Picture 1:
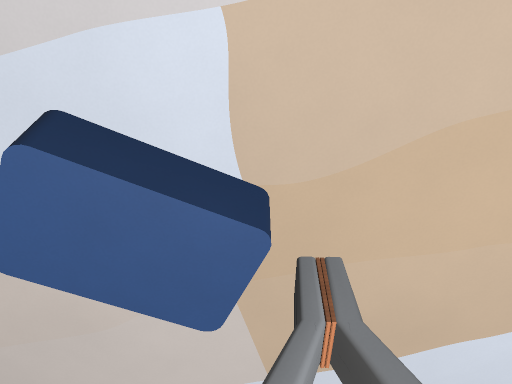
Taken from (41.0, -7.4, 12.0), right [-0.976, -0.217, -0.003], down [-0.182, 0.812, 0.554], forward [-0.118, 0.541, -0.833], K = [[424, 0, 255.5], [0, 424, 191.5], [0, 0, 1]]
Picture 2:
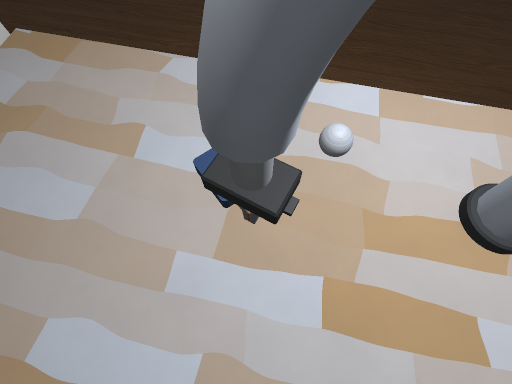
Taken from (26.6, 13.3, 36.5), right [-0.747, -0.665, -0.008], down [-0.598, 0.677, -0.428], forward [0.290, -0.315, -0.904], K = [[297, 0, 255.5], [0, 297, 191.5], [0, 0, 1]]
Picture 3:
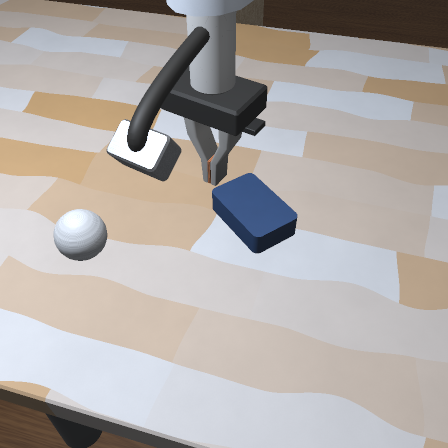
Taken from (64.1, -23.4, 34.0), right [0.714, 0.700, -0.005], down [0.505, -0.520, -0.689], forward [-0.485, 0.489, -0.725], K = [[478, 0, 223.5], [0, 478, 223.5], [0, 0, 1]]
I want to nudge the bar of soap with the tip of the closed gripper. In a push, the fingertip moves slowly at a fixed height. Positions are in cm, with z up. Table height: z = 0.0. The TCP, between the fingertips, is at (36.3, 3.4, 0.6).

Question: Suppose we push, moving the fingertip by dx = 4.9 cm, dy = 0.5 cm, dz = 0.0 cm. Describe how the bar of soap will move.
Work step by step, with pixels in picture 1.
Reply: The push goes from (317, 279) to (185, 268).
In picture 1, it goes mostly left.
The center of mass is at (136, 229). Projected to the push's height, it's at (140, 219).
The push's line passes below the center of mass.
Pushing left, below the center of mass, turns it clockwise.
Answer: It slides, and turns clockwise by about 15° (seen from above).
